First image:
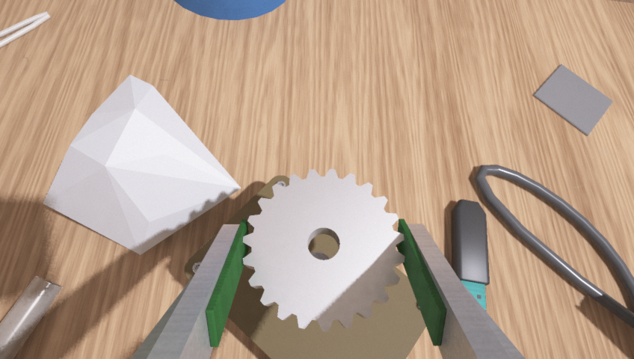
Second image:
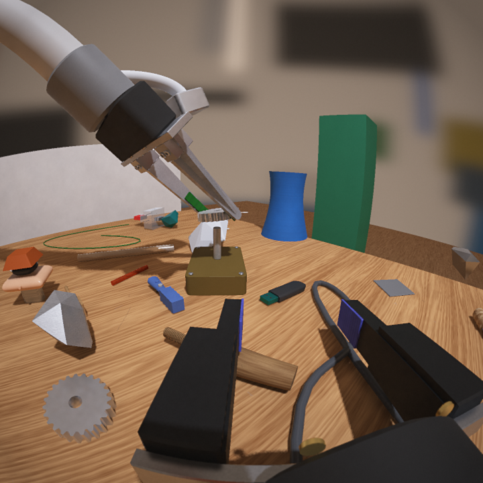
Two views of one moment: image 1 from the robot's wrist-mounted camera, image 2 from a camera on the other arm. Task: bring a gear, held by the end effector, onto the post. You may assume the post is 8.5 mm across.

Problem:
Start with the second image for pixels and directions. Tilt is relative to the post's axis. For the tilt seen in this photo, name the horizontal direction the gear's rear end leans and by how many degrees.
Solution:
Left, 7°
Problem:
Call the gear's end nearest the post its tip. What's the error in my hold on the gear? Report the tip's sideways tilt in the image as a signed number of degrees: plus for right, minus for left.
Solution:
7°
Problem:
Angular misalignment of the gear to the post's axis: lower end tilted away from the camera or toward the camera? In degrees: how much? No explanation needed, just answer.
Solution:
3° toward
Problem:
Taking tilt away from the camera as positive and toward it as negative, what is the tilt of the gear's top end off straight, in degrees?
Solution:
+3°
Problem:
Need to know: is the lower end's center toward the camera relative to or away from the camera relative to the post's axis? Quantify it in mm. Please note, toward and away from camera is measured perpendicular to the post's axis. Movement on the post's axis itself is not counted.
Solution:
1.7 mm away
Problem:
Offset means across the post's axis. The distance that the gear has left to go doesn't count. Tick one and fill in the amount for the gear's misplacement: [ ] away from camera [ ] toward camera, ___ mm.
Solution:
Away from camera, 1.7 mm
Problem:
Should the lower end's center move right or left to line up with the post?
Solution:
Left
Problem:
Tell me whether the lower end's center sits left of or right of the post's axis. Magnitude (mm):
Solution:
1.9 mm right
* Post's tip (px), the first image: [319, 264]
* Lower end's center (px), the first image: [323, 249]
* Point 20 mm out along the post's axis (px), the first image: [329, 249]
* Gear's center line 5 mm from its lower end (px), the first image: [323, 245]
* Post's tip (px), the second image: [217, 227]
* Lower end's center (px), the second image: [218, 218]
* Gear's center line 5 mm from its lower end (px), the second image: [218, 213]
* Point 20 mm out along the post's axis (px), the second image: [216, 208]
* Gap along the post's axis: 9.5 mm
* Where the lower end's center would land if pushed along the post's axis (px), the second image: [218, 226]
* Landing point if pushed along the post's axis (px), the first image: [319, 256]
